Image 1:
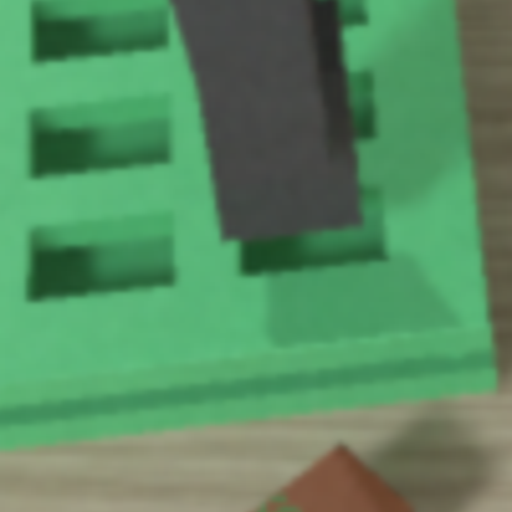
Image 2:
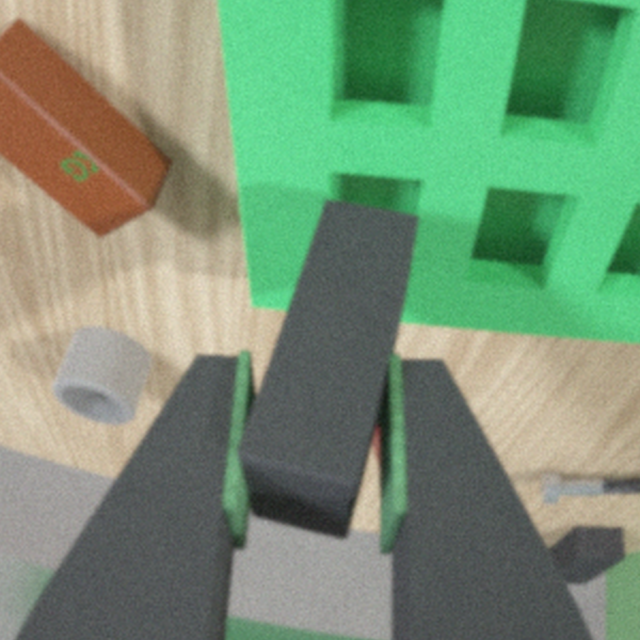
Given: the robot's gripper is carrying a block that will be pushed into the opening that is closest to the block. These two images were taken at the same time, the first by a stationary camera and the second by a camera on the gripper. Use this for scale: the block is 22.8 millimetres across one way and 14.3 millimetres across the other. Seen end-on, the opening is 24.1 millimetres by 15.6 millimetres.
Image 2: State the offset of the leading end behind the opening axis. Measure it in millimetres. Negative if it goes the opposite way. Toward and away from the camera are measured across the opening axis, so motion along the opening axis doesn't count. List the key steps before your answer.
Image 2: leading end at [368, 253], opening at [372, 227]
Image 1: leading end at [290, 199], opening at [311, 231]
Let g be the gap along the axis, d the offset away from image 2's camera, and s the offset to the right in image 2
s ≈ -0.2 mm
In image 2 it looks 4.3 mm out along the axis: 0.72 g + 0.69 d = 4.3
In image 1 it looks -2.6 mm across the axis (right is positive): 1.0 d + 0.07 s = -2.6
Solving: g = 8.5 mm, d = -2.6 mm
Answer: -2.6

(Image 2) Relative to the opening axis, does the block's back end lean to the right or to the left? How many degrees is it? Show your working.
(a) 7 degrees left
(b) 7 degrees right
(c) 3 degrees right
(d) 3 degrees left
Leading end at [368, 253]
30 mm back along its center line: [323, 416]
If it were straight, that would be at [349, 418]
The difference has a component of 26.4 px to the left
At about 7.36 px/mm, that's 26.4 / 7.36 = 3.6 mm
Its back end leans asin(3.6 / 30) = 7° that way, so its leading end points to the right
Answer: a
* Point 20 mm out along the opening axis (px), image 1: [298, 147]
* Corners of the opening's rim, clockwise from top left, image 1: [236, 202], [381, 185], [388, 259], [239, 277]
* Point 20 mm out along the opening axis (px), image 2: [362, 321]
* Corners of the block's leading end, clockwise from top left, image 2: [330, 199], [415, 214], [401, 301], [328, 286]
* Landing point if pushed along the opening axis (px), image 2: [372, 217]
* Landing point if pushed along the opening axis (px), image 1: [295, 233]
